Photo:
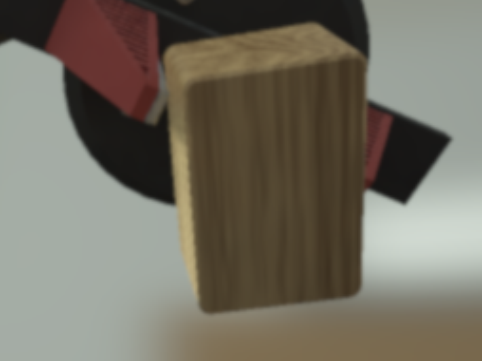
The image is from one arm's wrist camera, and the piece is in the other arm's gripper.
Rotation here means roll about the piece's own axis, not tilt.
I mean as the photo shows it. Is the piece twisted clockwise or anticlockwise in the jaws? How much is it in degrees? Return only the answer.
31° anticlockwise
